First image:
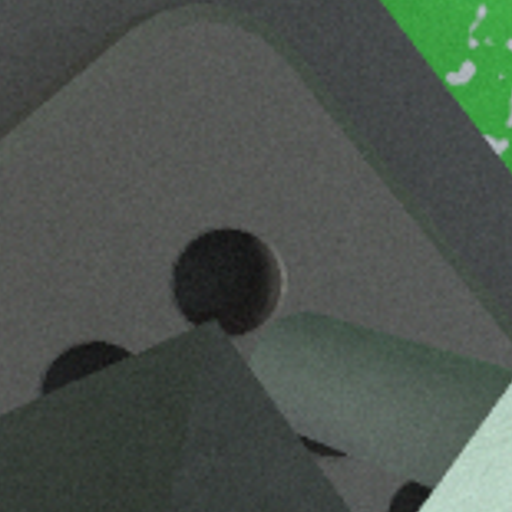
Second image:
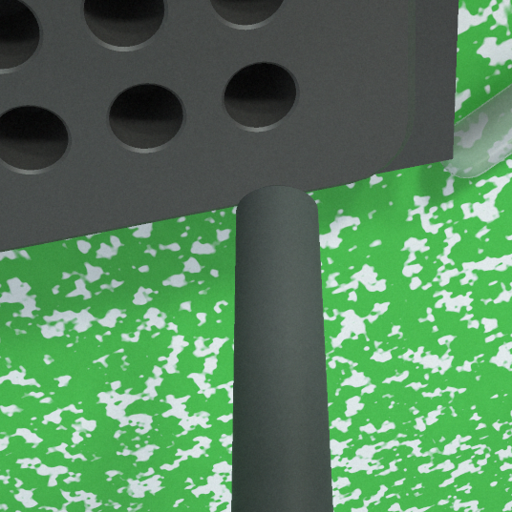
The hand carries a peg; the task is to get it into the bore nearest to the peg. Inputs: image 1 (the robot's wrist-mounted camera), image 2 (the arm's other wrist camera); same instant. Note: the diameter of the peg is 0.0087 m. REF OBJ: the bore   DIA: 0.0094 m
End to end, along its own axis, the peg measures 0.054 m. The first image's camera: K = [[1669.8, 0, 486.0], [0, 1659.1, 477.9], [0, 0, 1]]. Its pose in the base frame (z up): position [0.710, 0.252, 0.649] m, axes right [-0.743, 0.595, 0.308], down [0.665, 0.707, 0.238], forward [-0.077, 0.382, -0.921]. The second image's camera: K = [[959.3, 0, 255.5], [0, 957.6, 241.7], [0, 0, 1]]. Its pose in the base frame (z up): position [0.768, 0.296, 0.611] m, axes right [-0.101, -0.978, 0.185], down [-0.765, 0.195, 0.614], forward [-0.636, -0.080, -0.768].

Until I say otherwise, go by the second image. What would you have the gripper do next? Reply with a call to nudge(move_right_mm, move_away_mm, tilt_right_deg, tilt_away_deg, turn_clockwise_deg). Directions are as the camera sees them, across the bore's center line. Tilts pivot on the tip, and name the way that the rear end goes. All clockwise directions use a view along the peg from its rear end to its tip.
nudge(2.6, 1.9, 14, -11, 0)
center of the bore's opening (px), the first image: (228, 283)
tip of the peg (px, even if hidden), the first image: (298, 369)
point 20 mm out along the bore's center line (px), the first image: (273, 318)
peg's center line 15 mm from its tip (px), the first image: (410, 408)
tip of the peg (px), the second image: (276, 208)
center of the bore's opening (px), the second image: (260, 97)
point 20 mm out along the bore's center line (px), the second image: (294, 186)
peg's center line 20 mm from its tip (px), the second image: (279, 372)
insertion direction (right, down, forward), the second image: [-0.18, -0.61, 0.77]
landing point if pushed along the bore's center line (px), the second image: (237, 92)
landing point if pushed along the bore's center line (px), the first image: (239, 318)
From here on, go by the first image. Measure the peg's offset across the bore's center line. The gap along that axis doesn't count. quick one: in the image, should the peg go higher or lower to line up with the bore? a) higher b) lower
a
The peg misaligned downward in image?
Yes
